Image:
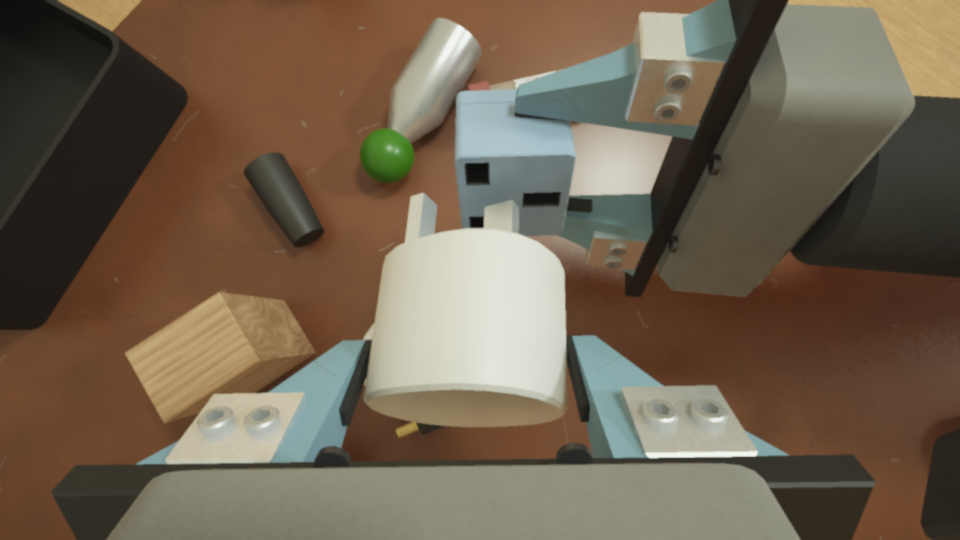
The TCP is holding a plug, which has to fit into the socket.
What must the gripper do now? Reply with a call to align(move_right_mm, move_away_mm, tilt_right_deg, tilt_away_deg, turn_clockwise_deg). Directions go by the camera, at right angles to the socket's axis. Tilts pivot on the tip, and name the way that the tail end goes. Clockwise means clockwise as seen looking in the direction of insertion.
align(10.0, 0.8, 3, -4, 26)
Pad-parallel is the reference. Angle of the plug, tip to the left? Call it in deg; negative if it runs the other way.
-3
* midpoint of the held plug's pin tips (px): (476, 212)
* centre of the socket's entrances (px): (513, 200)
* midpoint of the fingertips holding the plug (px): (468, 344)
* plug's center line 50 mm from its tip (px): (465, 400)
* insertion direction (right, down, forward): [-0.01, -0.86, 0.51]
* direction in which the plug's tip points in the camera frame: [0.05, -0.90, 0.44]
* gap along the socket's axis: 4.2 mm
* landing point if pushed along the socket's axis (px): (476, 199)
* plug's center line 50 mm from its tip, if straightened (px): (477, 396)
